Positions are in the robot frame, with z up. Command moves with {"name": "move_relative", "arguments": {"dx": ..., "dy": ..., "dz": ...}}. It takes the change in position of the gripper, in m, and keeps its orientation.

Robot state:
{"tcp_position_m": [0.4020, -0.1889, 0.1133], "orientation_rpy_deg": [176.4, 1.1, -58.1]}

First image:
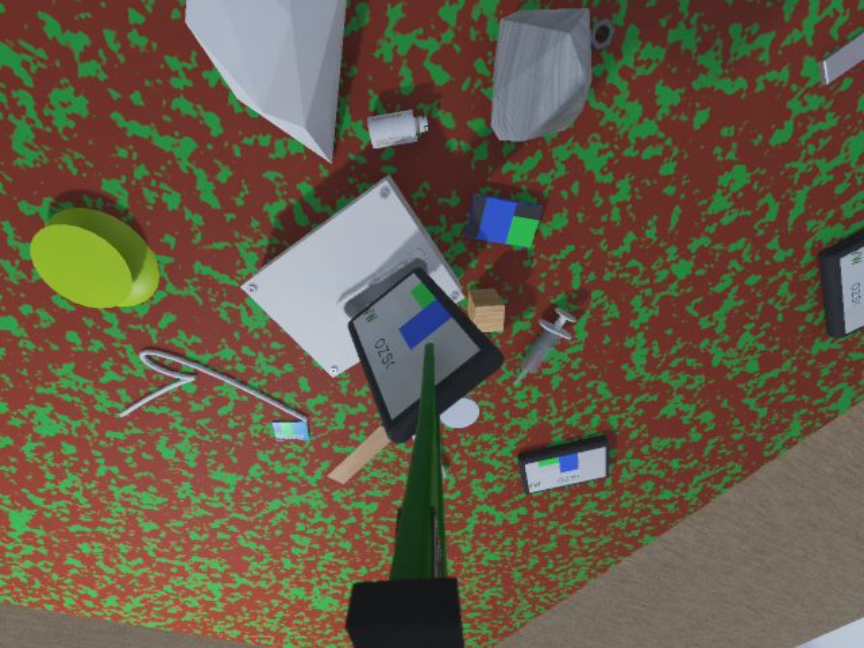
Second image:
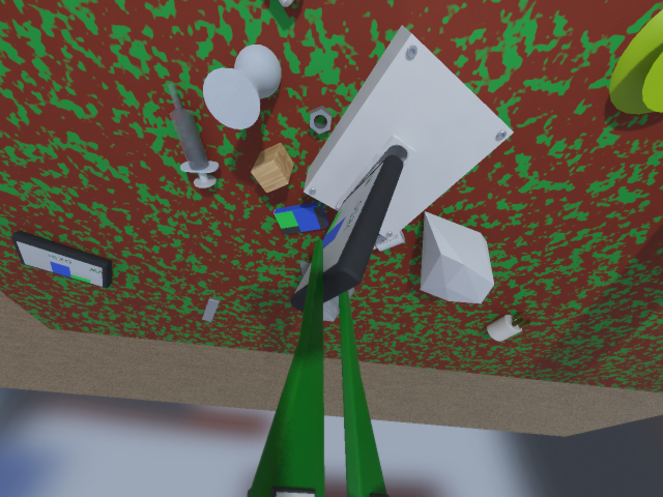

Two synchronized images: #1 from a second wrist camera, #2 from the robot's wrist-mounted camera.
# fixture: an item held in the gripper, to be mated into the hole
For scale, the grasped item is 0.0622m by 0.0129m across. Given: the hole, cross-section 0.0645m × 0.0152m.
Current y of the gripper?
-0.1889 m
